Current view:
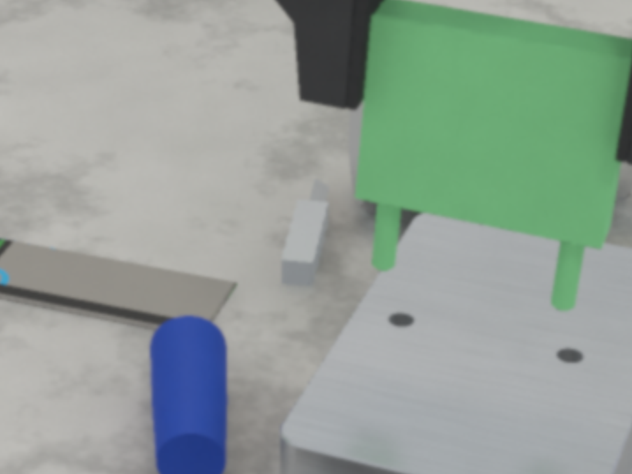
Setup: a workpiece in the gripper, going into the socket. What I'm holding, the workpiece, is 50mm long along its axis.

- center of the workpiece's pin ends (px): [471, 286]
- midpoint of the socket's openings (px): [484, 337]
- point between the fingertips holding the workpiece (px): [493, 116]
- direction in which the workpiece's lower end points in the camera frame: [-0.01, 0.85, 0.52]
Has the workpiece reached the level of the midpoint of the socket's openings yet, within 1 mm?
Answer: no
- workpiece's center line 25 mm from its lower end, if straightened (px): [481, 160]
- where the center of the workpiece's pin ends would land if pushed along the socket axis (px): [464, 375]
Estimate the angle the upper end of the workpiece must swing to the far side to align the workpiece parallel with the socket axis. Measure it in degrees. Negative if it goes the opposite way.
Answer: 0
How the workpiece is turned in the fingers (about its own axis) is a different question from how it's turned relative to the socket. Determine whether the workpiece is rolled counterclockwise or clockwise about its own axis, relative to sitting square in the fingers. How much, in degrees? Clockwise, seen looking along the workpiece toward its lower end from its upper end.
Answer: 0°
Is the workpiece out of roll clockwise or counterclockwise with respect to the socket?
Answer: counterclockwise
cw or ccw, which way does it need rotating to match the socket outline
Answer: cw
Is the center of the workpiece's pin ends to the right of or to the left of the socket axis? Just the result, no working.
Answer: left
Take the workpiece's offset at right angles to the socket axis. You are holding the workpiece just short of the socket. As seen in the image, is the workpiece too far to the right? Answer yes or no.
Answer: No
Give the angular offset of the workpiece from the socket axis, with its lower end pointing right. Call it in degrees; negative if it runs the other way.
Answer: -3
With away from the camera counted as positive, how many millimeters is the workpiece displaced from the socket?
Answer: -13.3 mm
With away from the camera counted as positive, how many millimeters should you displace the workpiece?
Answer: 13.3 mm
